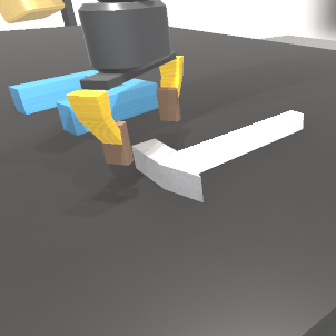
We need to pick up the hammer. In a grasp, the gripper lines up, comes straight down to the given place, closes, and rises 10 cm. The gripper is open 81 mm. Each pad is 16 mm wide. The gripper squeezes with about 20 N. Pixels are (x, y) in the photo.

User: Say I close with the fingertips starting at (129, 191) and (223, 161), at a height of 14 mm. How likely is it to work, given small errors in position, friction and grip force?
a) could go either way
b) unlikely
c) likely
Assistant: c
